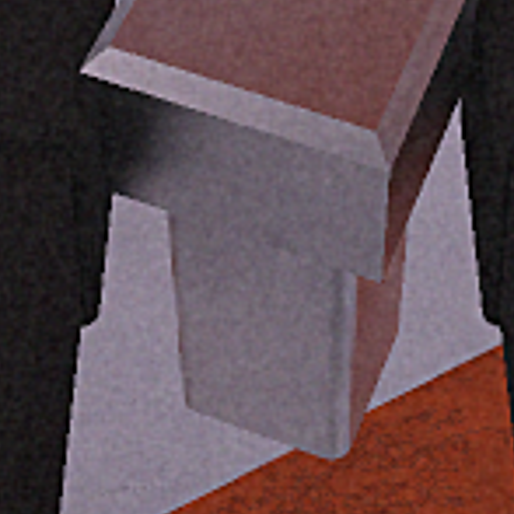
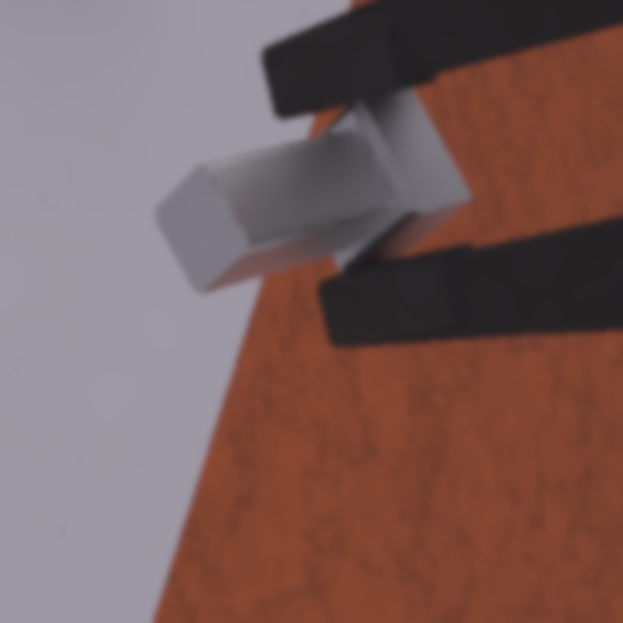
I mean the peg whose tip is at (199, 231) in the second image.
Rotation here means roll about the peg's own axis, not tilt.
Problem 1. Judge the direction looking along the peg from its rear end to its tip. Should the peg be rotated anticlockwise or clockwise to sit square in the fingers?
anticlockwise

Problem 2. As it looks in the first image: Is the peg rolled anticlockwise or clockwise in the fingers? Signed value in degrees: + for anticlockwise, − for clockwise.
-21

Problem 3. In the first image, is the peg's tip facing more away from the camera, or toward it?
away

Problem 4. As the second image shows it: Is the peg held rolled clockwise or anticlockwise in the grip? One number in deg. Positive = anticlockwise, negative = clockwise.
21

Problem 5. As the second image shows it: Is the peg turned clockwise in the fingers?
no
